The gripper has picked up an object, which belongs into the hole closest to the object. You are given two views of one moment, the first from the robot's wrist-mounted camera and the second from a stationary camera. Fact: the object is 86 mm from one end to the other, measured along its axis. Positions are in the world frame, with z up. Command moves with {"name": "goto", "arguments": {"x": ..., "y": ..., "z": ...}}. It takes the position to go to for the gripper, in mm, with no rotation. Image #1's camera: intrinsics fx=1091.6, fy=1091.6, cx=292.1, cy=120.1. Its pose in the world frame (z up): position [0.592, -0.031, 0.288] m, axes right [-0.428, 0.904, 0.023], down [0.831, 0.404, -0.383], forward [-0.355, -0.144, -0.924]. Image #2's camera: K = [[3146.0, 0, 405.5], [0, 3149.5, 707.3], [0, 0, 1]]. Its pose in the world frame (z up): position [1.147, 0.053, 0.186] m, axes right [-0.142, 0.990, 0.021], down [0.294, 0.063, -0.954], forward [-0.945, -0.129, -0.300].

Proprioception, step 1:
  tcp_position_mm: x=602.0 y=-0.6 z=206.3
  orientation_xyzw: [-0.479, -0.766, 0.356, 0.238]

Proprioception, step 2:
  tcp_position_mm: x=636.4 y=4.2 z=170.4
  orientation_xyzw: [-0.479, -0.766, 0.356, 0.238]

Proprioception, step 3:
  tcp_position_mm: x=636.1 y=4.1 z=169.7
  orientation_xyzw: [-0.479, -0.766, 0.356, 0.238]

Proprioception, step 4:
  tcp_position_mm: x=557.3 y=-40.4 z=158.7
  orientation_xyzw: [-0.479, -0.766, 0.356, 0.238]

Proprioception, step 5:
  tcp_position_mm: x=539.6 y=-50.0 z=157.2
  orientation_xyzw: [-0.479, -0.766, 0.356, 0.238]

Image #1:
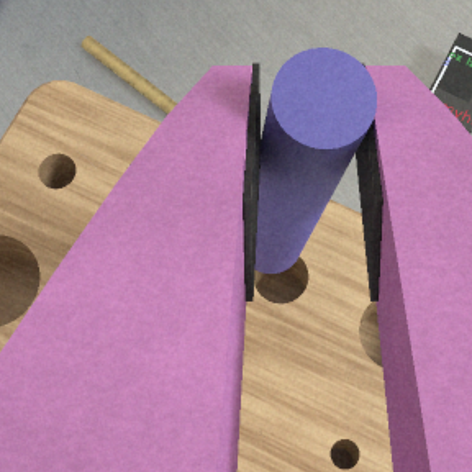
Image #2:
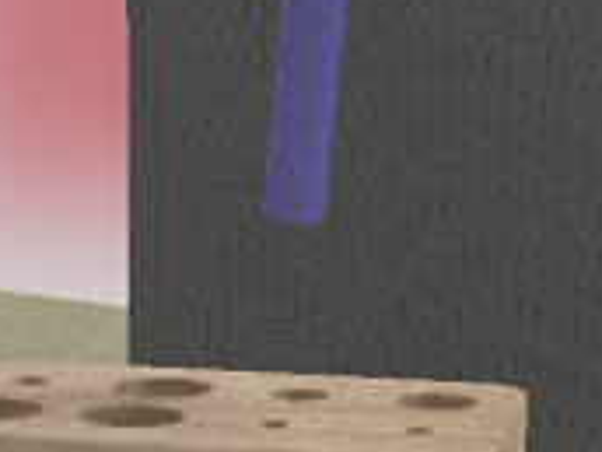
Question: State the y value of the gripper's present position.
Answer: -50.0 mm
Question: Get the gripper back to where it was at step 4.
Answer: {"name": "goto", "arguments": {"x": 557.3, "y": -40.4, "z": 158.7}}
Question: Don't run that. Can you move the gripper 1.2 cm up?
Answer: {"name": "goto", "arguments": {"x": 539.6, "y": -50.0, "z": 169.2}}
